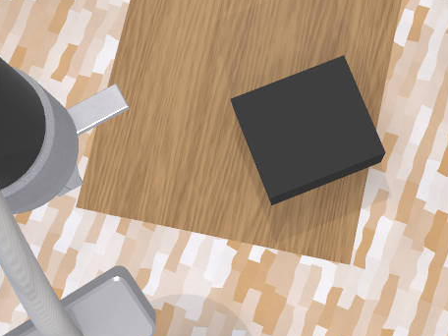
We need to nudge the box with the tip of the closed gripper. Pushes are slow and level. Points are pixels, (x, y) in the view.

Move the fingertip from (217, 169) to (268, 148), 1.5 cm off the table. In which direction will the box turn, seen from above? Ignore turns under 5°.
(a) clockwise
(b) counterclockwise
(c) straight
c

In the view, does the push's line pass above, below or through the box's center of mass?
Through it

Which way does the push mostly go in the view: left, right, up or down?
right
